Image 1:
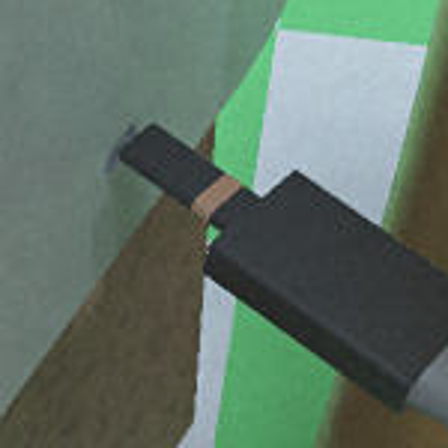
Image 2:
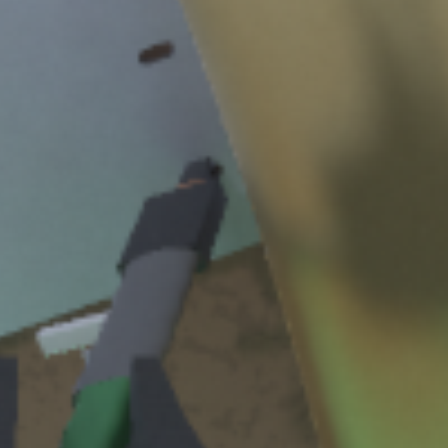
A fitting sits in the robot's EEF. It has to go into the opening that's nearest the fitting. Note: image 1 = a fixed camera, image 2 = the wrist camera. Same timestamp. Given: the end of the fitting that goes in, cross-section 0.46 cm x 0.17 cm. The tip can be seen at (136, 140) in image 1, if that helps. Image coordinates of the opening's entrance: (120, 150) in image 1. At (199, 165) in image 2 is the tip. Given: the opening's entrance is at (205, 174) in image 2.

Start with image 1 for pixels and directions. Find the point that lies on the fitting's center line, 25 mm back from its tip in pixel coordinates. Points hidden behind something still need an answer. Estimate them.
(394, 323)

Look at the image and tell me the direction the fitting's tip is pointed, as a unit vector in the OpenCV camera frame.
[-0.73, -0.53, 0.43]

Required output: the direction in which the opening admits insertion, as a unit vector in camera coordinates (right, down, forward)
[-0.86, -0.34, 0.39]

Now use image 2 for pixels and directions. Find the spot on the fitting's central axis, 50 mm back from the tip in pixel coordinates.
(127, 356)

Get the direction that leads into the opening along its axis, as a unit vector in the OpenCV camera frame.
[0.13, -0.20, 0.97]

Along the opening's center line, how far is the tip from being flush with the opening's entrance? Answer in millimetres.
1.4 mm

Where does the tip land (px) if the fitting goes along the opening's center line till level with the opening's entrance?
(199, 162)

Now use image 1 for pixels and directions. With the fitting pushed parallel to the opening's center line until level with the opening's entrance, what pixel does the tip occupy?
(120, 134)

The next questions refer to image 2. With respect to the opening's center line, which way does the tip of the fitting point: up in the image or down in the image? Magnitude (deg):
Up, 11 degrees

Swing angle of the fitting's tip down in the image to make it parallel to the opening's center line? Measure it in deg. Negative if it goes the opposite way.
11

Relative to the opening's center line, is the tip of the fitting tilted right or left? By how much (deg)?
Right, 9 degrees

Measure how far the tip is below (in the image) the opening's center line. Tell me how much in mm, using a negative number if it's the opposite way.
-1.7

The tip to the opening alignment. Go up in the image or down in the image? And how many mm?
Down, 1.7 mm

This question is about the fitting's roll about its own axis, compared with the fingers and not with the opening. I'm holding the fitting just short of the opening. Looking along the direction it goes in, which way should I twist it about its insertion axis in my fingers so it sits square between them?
Clockwise

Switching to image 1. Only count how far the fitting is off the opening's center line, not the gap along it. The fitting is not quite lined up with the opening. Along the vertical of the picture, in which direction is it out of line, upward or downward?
Upward

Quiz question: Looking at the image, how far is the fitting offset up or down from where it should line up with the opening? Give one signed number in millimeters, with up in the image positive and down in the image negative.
+1.2 mm
